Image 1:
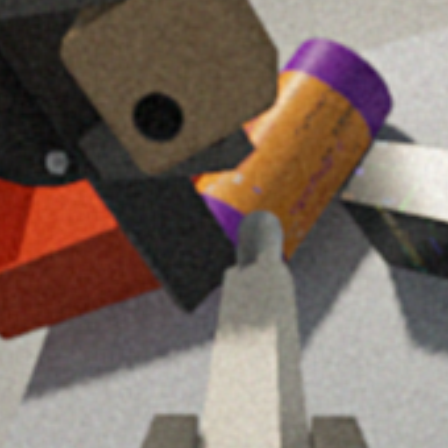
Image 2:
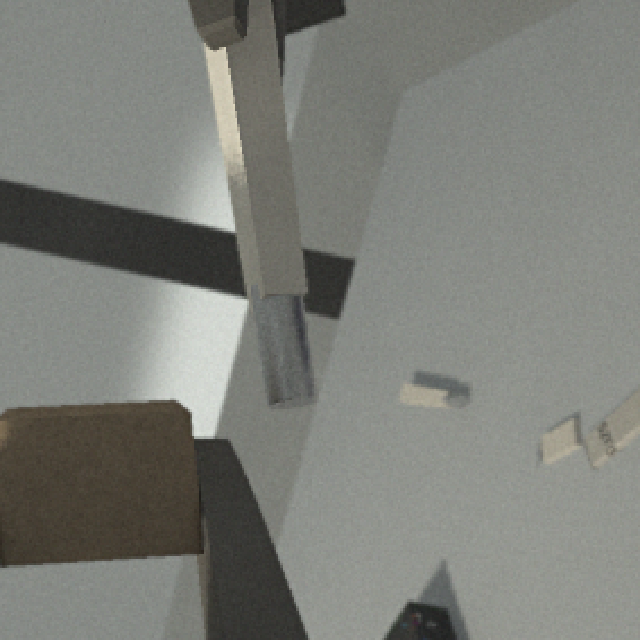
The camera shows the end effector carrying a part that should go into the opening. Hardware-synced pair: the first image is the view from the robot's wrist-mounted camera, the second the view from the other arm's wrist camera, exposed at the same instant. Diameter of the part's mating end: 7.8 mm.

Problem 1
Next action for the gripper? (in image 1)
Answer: Tilt the part's rear end 2° away from the viewer, pivoting on its leading end. Move the part 20.7 mm to the left and 18.0 mm toward the viewer. Then slide it straight in.
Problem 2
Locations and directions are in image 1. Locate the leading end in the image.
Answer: (260, 229)
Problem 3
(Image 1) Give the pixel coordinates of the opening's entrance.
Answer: (158, 118)
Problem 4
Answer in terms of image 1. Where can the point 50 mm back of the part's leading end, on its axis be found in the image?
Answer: (256, 393)
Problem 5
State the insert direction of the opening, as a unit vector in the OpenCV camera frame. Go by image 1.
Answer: [0.05, -0.61, 0.79]
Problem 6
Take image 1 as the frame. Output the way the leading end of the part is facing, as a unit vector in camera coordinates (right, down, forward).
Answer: [0.03, -0.58, 0.81]
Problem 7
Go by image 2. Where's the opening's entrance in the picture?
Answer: (120, 410)
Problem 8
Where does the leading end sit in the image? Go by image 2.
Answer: (292, 404)
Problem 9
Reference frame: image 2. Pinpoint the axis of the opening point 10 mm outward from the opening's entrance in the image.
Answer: (115, 344)
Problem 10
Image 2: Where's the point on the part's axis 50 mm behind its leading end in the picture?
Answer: (249, 113)
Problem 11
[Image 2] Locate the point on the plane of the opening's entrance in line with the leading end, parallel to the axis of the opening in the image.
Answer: (292, 406)
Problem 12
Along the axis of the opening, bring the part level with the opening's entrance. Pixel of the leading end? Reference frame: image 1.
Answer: (260, 228)
